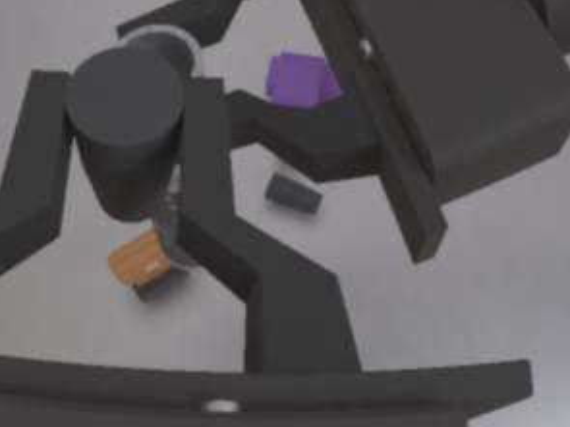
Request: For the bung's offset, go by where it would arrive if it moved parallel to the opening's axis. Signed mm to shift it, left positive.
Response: -13.3 mm
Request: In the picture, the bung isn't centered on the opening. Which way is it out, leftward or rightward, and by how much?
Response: Leftward, 13.3 mm
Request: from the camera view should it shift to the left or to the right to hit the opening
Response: to the right
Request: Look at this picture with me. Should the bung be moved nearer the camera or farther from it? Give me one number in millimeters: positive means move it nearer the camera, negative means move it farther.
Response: -32.3 mm
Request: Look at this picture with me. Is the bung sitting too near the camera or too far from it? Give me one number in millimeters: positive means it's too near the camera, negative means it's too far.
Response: +32.3 mm
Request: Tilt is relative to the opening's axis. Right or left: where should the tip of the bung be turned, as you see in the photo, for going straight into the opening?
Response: right
